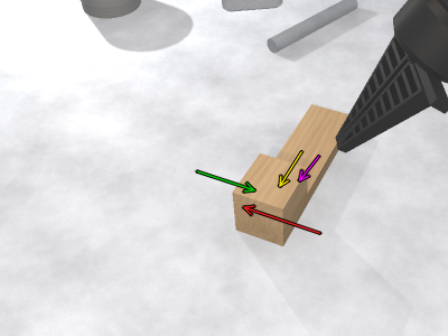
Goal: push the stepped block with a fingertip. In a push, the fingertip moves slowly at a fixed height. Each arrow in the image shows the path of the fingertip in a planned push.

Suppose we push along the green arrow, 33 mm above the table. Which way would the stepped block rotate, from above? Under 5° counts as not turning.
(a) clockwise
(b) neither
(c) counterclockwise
c
